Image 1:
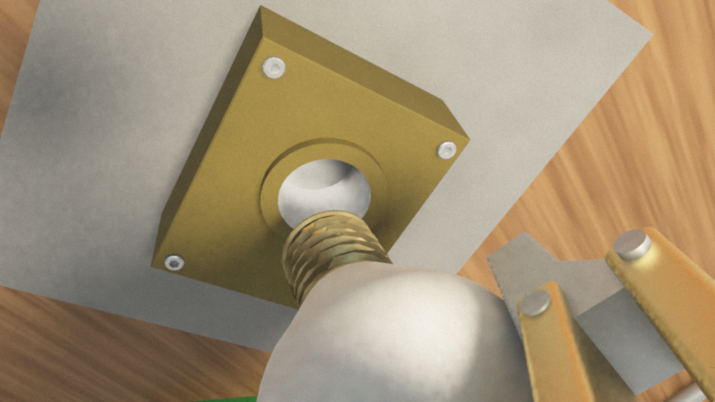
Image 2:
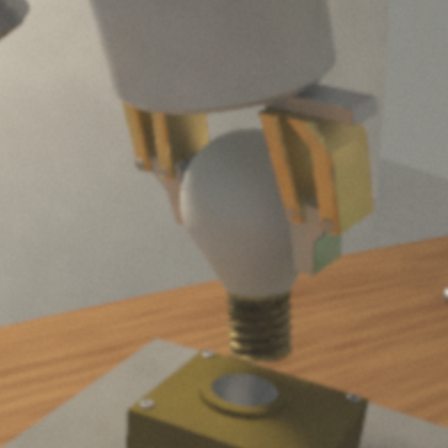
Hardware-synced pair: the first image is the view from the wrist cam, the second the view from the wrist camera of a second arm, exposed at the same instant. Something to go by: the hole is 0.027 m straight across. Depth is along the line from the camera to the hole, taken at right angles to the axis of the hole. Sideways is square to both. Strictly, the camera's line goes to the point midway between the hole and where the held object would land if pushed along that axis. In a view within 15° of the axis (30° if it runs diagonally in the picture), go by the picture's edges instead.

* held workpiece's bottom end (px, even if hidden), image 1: (328,250)
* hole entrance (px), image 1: (325,199)
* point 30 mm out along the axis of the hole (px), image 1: (339,268)
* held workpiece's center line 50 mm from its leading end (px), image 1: (393,385)
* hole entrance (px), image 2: (244,389)
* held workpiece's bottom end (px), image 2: (260,353)
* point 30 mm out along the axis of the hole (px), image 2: (251,320)
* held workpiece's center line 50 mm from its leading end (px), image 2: (255,224)
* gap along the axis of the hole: 16.9 mm
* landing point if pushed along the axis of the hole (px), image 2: (256,391)
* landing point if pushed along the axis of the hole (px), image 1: (321,213)
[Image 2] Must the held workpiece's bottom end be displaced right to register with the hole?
no
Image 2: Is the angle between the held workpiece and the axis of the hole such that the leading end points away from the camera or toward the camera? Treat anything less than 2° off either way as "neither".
toward
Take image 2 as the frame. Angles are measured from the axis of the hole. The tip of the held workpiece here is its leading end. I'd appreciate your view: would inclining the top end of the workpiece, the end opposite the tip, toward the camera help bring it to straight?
Yes
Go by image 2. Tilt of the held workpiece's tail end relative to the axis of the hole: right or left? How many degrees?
left, 7.6°
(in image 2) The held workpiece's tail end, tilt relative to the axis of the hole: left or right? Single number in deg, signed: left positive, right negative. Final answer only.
+7.6
